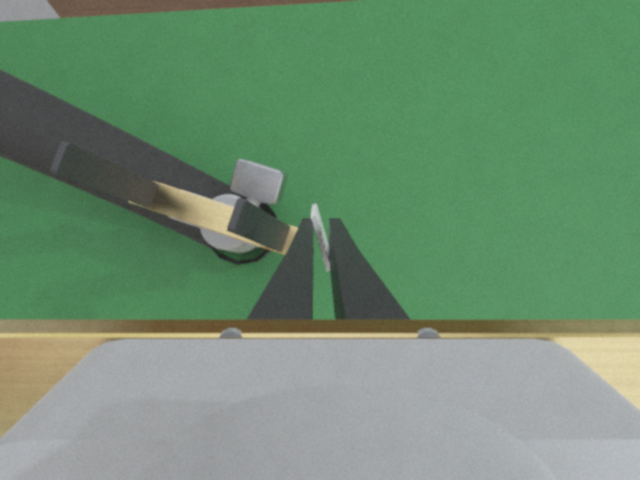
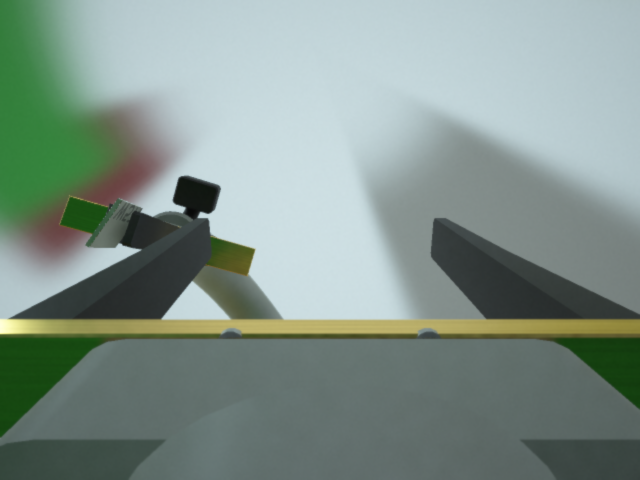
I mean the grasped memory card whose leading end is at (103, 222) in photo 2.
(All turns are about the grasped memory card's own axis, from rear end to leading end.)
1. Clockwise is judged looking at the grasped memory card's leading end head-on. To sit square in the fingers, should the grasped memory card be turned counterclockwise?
Yes
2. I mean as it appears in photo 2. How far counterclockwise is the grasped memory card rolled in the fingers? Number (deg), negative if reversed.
-16.0
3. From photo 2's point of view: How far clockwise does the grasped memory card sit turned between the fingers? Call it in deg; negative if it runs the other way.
16.0
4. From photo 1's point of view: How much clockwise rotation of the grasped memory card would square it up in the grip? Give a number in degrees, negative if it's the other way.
16.0
